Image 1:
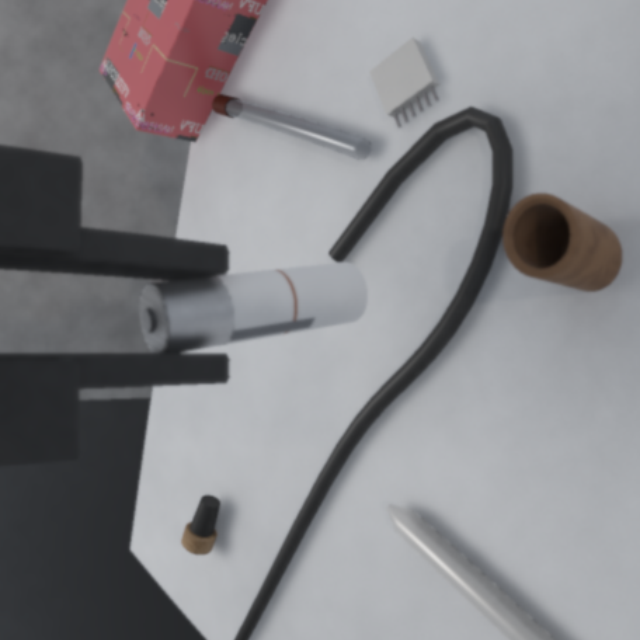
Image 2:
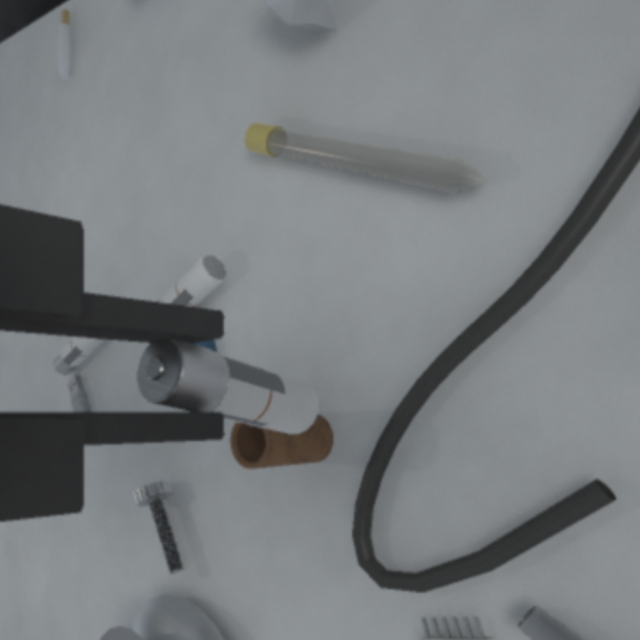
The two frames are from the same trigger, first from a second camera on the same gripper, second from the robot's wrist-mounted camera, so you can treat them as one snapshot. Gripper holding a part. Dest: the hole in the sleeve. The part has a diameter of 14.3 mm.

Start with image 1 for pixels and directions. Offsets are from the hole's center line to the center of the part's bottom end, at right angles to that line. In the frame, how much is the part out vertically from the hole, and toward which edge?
22 mm, toward the bottom edge
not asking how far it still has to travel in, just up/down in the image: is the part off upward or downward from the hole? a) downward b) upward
a
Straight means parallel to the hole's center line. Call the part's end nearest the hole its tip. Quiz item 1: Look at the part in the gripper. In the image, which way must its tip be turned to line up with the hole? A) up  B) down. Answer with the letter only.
B
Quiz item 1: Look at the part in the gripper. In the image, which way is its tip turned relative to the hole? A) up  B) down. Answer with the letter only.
A
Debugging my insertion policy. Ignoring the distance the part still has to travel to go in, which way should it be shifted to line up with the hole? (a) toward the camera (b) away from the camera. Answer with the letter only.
a
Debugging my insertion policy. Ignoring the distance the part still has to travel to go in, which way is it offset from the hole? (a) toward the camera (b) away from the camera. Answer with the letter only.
b
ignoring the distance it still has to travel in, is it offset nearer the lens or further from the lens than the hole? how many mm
further from the lens, 36 mm
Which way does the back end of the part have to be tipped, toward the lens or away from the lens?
Toward the lens
